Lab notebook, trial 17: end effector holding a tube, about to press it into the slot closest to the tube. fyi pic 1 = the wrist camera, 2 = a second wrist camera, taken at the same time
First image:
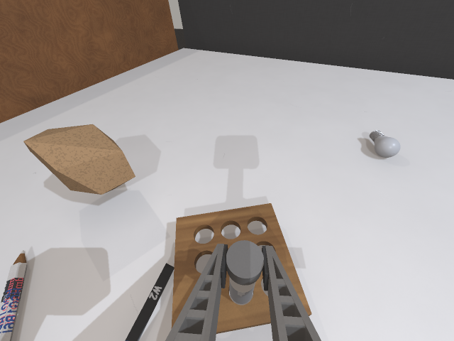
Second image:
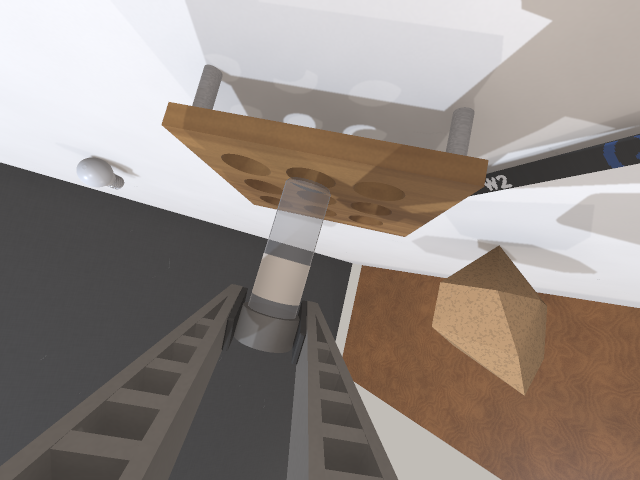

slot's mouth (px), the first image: (241, 290)
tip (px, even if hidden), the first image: (241, 290)
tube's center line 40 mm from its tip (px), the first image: (244, 264)
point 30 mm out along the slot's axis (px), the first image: (240, 273)
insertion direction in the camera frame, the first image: [0.06, 0.70, 0.71]
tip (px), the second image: (309, 185)
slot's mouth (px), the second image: (310, 178)
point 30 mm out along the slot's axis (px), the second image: (287, 276)
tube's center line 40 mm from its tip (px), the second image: (269, 317)
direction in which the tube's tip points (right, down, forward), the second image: [0.28, -0.96, 0.09]
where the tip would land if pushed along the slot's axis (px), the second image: (311, 177)
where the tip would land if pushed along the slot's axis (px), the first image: (241, 292)

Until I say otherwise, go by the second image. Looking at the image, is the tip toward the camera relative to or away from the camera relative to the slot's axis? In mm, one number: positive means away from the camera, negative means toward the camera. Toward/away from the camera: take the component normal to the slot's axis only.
-1

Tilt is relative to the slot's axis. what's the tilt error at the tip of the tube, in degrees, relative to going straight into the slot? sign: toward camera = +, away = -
+2°

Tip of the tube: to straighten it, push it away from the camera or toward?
Away

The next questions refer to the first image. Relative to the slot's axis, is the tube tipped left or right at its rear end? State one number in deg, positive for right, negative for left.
+3

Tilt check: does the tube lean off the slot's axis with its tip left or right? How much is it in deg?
left, 3°
